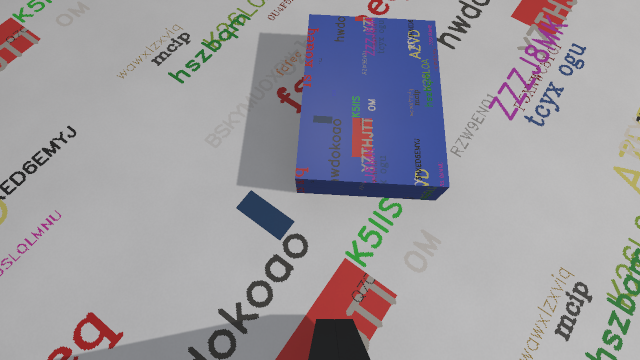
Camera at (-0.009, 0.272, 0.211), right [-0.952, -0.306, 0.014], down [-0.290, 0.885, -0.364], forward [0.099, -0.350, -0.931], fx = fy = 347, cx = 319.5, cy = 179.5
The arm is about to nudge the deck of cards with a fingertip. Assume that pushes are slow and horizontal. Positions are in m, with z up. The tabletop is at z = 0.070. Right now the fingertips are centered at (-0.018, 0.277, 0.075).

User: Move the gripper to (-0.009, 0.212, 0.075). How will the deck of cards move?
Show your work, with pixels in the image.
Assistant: The push goes from (333, 337) to (359, 171).
In the image, it goes mostly up.
The center of mass is at (369, 102). Projected to the push's height, it's at (368, 106).
The push's line passes through the center of mass.
Pushing up, through the center of mass, slides it with almost no turn.
Answer: It slides along with almost no turn.
